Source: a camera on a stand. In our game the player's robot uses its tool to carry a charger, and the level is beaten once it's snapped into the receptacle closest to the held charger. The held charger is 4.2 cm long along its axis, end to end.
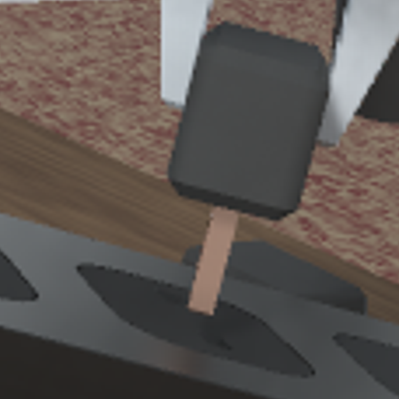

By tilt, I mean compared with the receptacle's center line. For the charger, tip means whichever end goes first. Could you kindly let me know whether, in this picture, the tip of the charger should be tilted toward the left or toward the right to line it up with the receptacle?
The tip should be tilted toward the left.

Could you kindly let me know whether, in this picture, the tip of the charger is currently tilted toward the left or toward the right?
The tip is tilted toward the right.

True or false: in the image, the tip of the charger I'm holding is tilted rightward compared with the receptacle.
True
